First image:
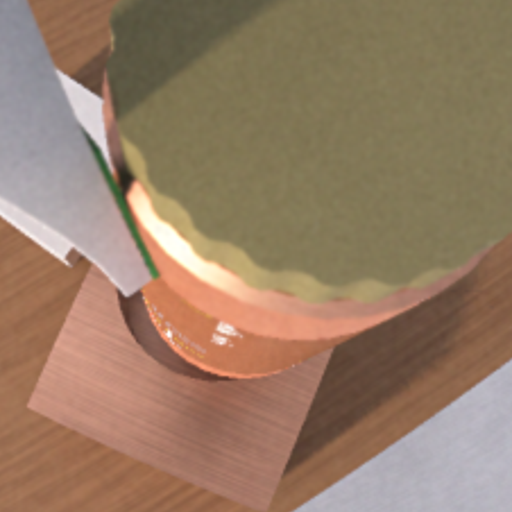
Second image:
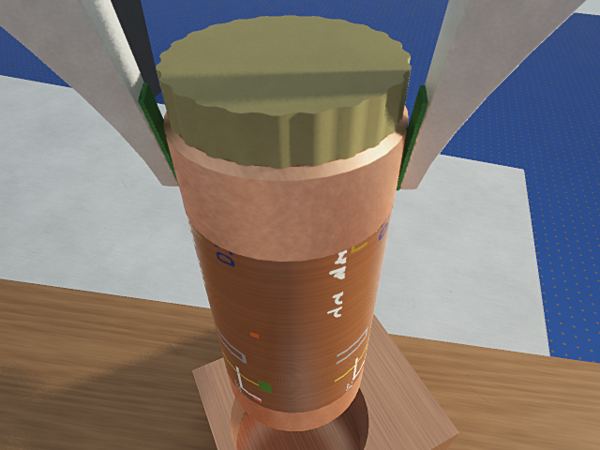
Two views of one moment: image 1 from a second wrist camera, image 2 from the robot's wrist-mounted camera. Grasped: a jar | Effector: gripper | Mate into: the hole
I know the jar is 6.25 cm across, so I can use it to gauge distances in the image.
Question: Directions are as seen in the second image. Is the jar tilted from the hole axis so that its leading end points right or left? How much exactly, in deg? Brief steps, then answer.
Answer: Leading end at (295, 364)
50 mm back along its center line: (293, 299)
If it were straight, that would be at (297, 301)
The difference has a component of 4.0 px left
At about 2.56 px/mm, that's 4.0 / 2.56 = 1.6 mm
Its top leans asin(1.6 / 50) = 2° that way, so its leading end points right
=> right, 2°

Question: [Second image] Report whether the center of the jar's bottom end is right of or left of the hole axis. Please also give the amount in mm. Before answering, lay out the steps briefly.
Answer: Leading end at (295, 364), hole at (299, 414)
Gap along the axis ≈ 35.7 mm
Pushed straight in, it lands at (294, 397)
Its miss has a component of 5.7 px left
Scale that way ≈ 1.91 px/mm
Offset = 5.7 / 1.91 = 3.0 mm
=> left, 3.0 mm

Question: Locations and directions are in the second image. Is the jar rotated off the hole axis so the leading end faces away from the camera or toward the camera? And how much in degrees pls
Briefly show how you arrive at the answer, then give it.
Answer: If it were straight, the jar would be seen about 28° from end-on
It's seen about 29° from end-on
Its top leans 29 - 28 = 1° away from the camera, so its leading end points toward the camera
=> toward, 1°

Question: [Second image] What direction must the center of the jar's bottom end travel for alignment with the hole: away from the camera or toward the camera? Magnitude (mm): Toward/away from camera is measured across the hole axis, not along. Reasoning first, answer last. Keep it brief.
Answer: Leading end at (295, 364), hole at (299, 414)
Gap along the axis ≈ 35.7 mm
Pushed straight in, it lands at (294, 397)
Its miss has a component of 17.3 px away from the camera
Scale that way ≈ 1.92 px/mm
Offset = 17.3 / 1.92 = 9.0 mm
=> toward, 9.0 mm
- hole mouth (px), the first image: (216, 280)
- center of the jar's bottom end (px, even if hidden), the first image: (243, 276)
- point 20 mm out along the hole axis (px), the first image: (217, 269)
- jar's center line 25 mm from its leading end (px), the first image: (251, 259)
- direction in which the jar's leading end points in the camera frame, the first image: [-0.19, 0.25, 0.95]
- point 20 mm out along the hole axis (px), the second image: (300, 397)
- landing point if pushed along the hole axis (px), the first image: (238, 295)
